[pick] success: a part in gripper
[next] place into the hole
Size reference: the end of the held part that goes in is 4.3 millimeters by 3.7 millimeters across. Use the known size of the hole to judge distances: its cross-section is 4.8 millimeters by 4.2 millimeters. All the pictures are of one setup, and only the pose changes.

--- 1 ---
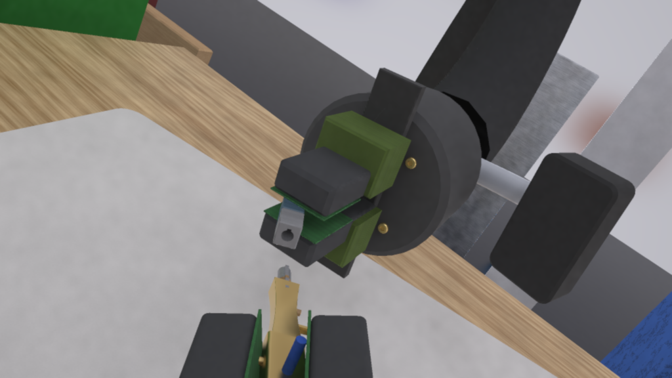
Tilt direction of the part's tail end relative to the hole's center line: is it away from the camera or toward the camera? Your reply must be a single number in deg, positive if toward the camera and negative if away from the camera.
5.2
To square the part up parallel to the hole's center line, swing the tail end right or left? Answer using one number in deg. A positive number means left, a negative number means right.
4.4
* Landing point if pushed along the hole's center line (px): x=291, y=228
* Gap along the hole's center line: 24 mm

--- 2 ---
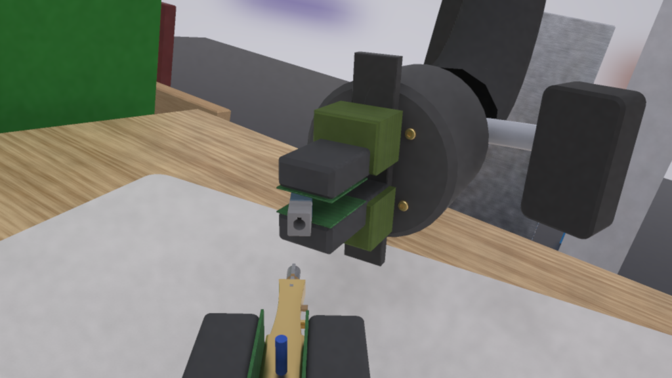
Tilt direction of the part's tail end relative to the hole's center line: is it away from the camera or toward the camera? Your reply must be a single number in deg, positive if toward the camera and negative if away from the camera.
0.0
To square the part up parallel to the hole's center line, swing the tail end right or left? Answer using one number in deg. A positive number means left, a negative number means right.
0.0
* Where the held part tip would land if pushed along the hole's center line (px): x=299, y=224
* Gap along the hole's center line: 29 mm

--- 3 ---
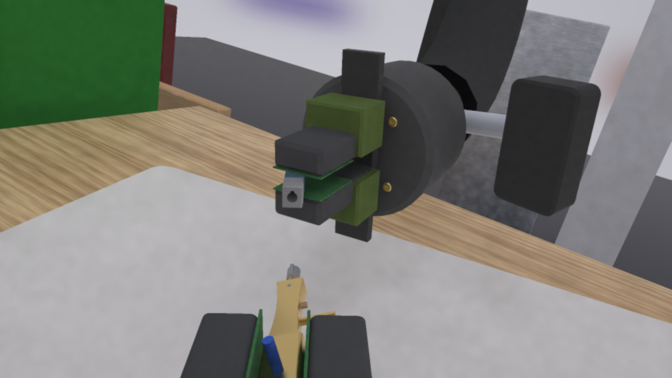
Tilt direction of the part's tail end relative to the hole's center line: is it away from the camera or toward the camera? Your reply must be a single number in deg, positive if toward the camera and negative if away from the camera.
0.0
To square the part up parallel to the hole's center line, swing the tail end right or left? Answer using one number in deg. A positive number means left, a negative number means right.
0.0
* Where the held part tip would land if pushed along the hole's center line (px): x=302, y=192
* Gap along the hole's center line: 57 mm

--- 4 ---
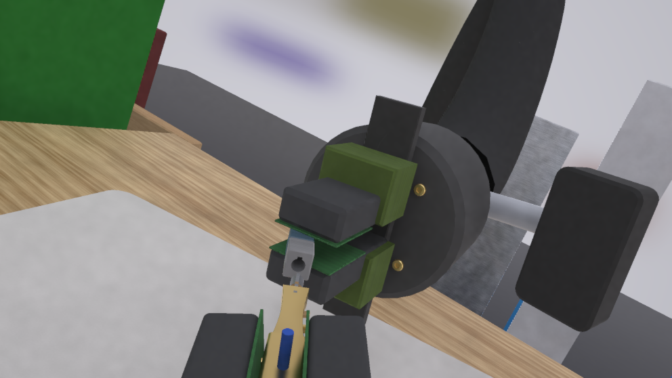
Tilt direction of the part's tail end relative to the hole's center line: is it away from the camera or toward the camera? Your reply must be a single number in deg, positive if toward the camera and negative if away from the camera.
-1.0
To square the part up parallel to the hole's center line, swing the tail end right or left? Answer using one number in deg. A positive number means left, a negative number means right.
-2.6
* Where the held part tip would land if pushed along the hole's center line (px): x=298, y=270
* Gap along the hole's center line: 6 mm
